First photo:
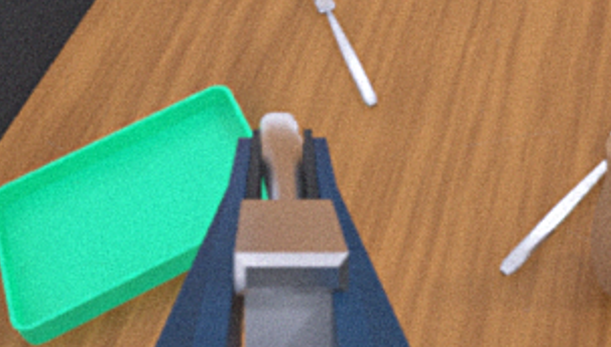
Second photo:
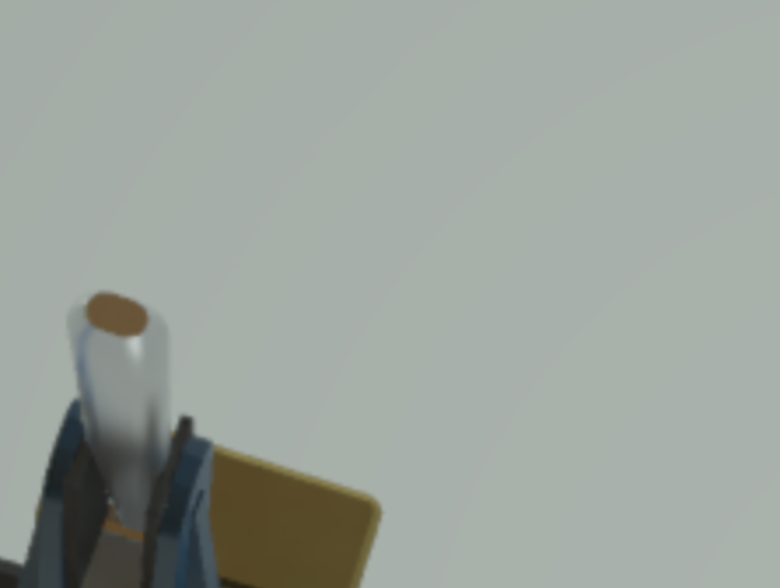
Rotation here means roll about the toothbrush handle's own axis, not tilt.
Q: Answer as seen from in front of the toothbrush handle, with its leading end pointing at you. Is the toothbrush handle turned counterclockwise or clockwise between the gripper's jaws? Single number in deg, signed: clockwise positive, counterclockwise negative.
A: 0
